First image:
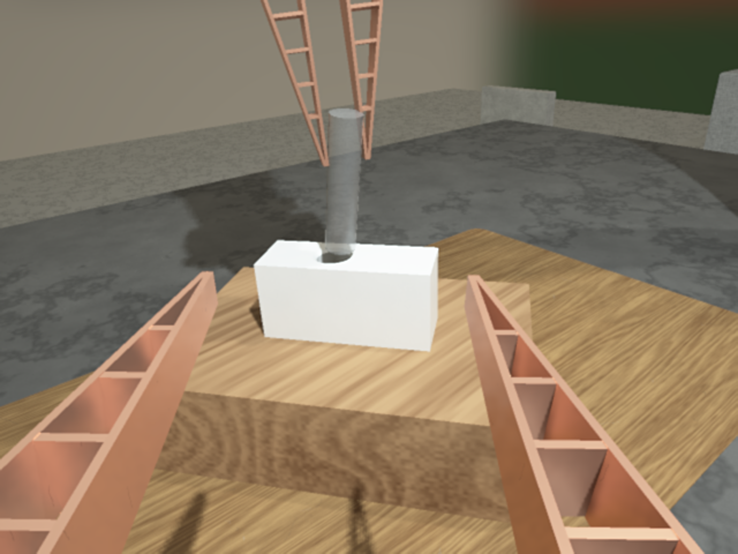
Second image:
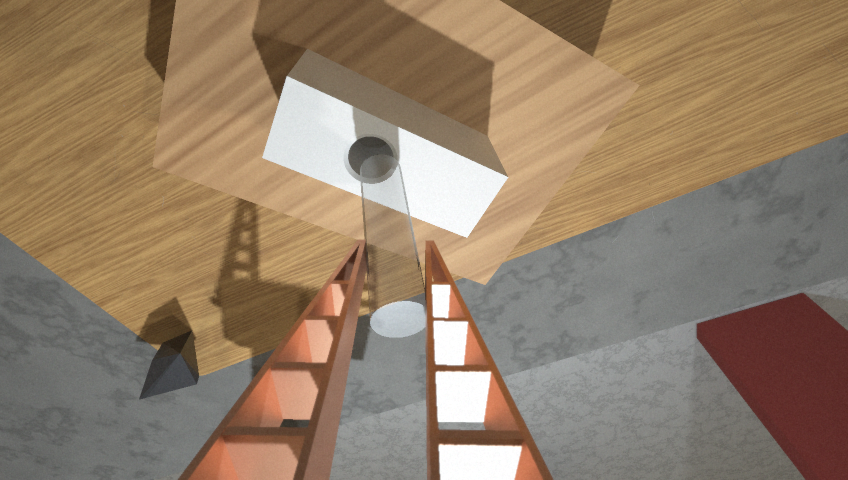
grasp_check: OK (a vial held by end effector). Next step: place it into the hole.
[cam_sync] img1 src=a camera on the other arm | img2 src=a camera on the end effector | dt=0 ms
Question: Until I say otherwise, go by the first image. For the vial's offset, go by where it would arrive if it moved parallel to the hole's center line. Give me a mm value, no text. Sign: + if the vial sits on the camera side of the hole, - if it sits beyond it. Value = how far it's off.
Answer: 2.0
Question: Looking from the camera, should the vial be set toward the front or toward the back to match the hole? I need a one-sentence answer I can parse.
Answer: It should be set toward the back.
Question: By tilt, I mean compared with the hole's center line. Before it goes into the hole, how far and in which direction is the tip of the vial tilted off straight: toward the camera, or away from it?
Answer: 7° away from the camera
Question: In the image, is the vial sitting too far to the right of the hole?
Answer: Yes
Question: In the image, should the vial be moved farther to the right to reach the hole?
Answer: No
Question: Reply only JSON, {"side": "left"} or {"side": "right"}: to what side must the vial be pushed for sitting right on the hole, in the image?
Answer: {"side": "left"}
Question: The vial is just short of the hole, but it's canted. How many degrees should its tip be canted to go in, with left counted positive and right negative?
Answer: -6°
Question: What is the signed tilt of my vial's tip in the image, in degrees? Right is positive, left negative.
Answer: -6°
